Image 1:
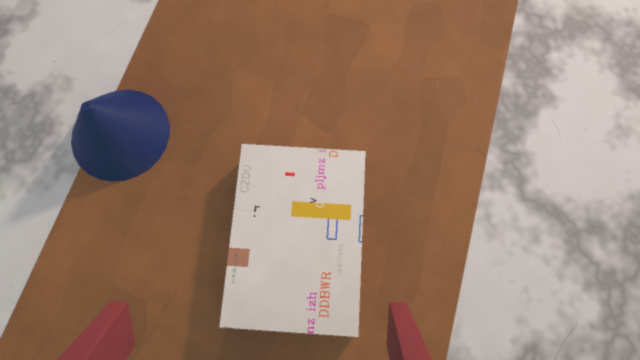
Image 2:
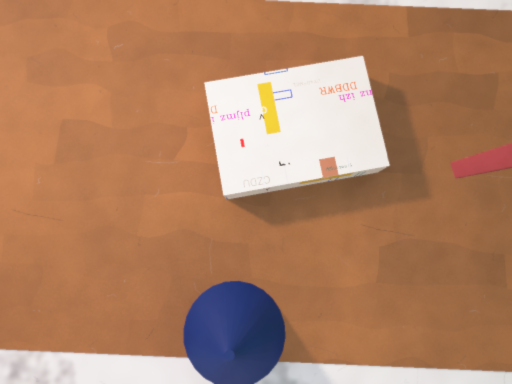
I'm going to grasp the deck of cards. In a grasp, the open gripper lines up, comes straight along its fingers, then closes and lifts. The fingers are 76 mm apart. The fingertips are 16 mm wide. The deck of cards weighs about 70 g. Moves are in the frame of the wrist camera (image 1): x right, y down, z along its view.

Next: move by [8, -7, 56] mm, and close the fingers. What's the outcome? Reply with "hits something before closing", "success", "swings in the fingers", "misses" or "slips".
misses

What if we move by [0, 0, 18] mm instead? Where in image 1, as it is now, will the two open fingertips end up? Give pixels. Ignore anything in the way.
[155, 305] and [379, 306]
